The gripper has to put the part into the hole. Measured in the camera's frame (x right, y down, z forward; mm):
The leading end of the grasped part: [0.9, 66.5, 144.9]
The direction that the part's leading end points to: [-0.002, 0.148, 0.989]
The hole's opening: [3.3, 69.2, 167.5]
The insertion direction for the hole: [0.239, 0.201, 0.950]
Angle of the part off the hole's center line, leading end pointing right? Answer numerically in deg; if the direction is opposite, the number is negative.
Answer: -13.9
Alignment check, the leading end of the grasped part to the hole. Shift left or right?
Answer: left
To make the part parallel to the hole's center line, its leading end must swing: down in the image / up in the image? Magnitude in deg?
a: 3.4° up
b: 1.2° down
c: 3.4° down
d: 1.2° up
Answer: c
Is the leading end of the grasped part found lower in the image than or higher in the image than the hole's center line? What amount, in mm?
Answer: 2.1 mm lower
